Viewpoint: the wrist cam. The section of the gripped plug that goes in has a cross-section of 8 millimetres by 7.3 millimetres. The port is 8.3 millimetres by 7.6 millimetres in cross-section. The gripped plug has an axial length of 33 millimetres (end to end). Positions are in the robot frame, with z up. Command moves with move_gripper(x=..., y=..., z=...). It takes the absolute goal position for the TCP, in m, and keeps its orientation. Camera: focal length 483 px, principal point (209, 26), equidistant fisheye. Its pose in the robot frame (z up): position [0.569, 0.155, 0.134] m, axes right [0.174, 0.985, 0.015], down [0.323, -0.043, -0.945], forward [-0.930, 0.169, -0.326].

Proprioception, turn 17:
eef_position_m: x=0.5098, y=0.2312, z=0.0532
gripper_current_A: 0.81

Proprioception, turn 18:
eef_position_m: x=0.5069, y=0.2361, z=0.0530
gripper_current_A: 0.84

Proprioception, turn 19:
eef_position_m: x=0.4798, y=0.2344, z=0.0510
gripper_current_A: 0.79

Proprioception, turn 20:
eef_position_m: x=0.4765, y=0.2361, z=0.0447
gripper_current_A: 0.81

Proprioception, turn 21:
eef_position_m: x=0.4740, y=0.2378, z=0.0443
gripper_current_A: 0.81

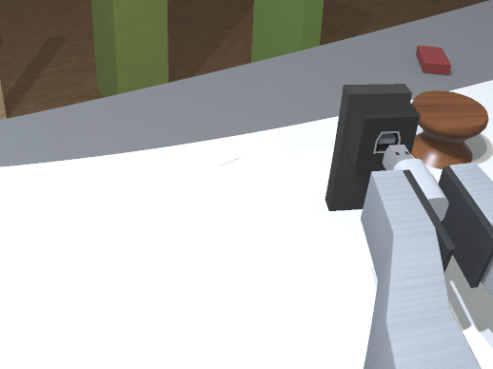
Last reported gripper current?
0.81 A
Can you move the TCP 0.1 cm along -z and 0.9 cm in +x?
move_gripper(x=0.4830, y=0.2378, z=0.0433)
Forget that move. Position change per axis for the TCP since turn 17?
x=-0.0358, y=0.0066, z=-0.0089
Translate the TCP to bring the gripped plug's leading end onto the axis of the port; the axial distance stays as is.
move_gripper(x=0.4740, y=0.2378, z=0.0443)
